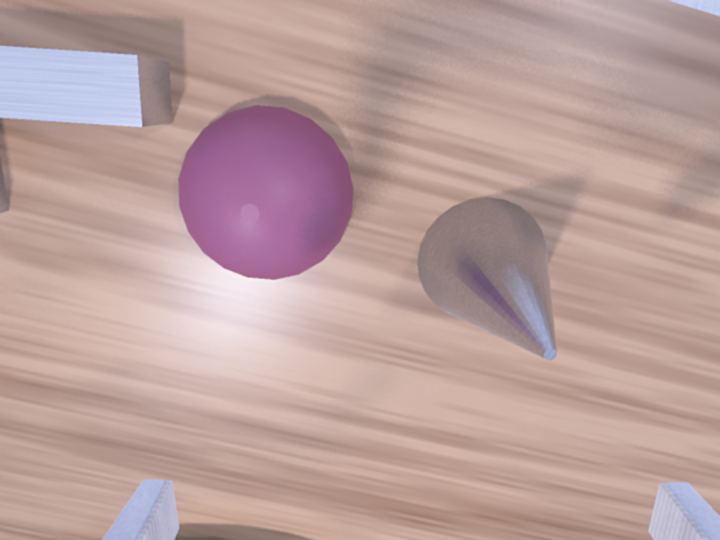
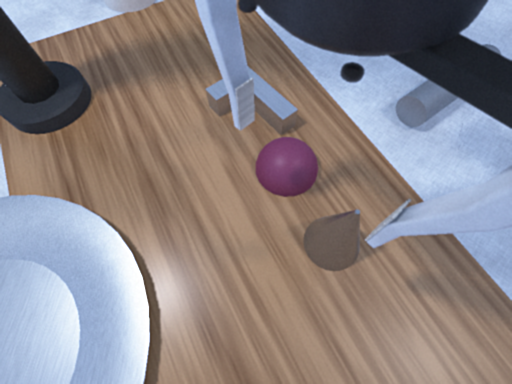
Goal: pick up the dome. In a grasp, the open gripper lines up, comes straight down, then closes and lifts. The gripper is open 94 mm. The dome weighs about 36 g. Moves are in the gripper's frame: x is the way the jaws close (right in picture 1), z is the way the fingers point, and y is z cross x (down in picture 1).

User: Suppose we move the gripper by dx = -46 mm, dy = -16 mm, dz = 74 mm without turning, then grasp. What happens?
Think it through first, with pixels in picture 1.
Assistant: Open fingertips: [110, 290] and [396, 291]
Their height above the table: 25 mm
Way in: clear.
Between the pads: nothing. They close 4 mm short of it.
Answer: The fingers miss it, and close on air.

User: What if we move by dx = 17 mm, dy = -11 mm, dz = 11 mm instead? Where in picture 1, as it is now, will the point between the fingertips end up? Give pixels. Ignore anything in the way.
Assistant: [490, 423]

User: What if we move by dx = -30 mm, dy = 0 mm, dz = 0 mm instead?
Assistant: [260, 504]
